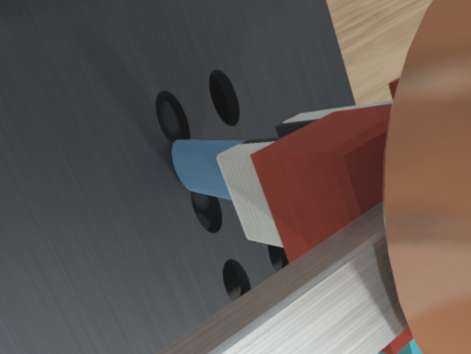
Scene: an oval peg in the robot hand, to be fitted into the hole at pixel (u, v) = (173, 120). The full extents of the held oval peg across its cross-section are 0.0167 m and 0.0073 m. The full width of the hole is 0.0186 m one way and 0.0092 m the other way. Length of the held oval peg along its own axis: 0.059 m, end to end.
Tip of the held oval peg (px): (186, 166)
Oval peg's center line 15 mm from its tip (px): (208, 168)
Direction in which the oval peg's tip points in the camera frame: [-0.48, -0.10, 0.87]
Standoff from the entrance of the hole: 2.0 mm
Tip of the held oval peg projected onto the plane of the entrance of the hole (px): (183, 165)
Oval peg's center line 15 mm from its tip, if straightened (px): (209, 167)

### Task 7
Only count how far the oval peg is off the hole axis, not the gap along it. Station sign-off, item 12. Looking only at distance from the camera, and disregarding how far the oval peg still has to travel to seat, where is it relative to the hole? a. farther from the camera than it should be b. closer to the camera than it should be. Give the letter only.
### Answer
a

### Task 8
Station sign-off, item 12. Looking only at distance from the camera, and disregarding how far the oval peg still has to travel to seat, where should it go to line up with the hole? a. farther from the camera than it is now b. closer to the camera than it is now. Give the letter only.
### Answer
b

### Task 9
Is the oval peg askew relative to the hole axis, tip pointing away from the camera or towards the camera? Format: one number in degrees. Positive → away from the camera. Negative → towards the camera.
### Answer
1
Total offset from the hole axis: 14.0 mm
